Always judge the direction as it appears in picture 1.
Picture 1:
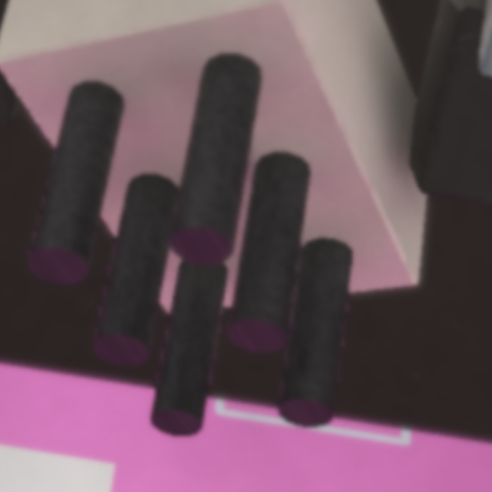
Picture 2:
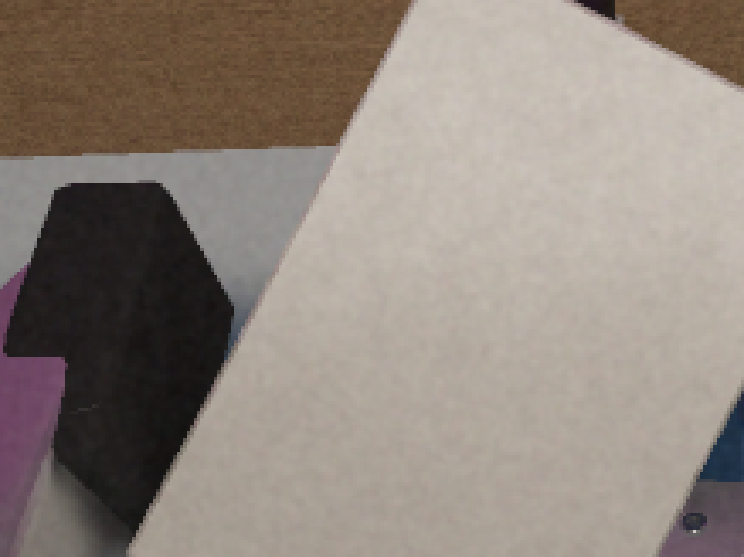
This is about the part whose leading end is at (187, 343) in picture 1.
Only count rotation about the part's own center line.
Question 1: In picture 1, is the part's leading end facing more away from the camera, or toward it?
Toward
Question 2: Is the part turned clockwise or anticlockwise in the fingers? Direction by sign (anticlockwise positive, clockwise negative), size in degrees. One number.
28
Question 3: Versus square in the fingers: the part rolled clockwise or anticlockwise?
Anticlockwise
